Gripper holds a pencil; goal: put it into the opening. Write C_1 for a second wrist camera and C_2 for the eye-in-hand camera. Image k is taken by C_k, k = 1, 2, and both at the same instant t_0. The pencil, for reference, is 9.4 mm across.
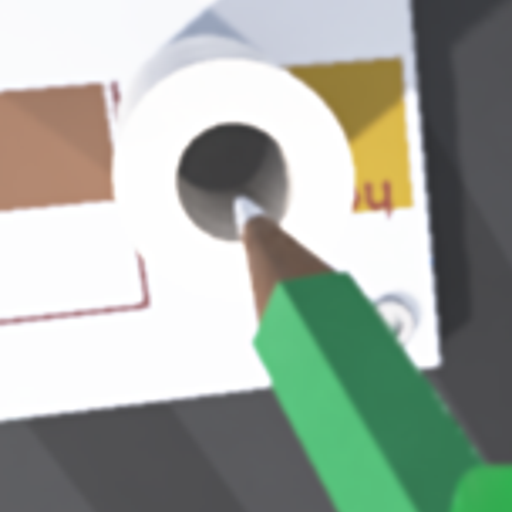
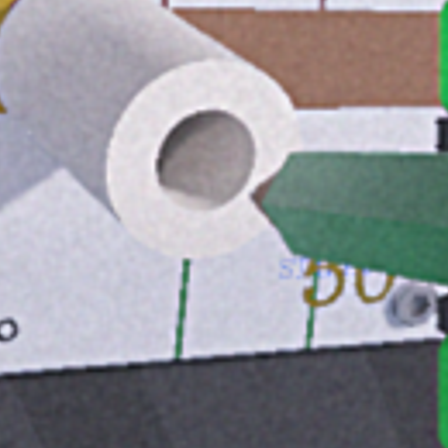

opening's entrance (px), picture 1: (235, 183)
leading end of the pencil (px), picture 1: (241, 203)
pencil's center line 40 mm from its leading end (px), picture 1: (418, 495)
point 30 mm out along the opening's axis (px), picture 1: (266, 248)
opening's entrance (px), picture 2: (206, 160)
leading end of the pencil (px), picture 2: (252, 195)
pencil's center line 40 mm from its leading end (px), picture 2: (403, 211)
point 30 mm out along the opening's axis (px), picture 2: (346, 273)
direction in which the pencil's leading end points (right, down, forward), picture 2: [-0.35, 0.00, 0.94]
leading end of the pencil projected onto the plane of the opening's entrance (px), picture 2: (209, 160)
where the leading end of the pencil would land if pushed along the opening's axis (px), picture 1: (232, 184)
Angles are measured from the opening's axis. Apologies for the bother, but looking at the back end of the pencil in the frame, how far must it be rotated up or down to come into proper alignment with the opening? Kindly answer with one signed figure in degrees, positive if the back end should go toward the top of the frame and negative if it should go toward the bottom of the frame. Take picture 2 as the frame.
-17.8°
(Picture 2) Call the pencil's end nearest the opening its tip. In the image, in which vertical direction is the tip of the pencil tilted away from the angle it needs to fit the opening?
Down
